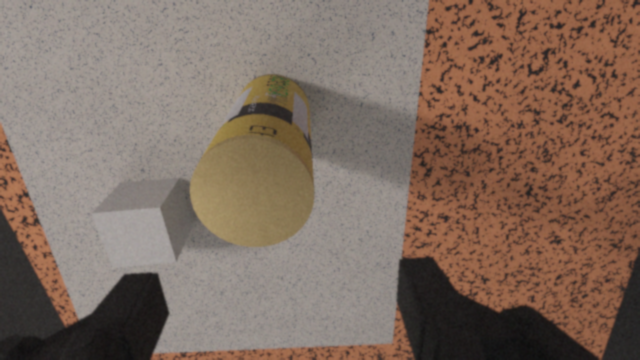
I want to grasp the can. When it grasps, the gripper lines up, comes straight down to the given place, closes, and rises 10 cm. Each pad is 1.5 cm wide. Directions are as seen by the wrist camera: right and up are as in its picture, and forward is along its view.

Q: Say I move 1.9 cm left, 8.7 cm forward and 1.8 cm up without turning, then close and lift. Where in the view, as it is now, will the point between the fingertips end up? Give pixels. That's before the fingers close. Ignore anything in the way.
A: [261, 203]

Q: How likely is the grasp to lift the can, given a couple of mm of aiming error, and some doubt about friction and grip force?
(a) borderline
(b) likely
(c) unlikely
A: a

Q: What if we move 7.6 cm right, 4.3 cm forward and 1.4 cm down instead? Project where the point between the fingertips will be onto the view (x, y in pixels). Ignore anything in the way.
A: [486, 292]

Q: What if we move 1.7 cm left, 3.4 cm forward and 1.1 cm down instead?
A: [243, 289]

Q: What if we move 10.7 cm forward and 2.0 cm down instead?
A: [300, 268]

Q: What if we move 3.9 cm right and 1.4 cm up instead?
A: [419, 236]
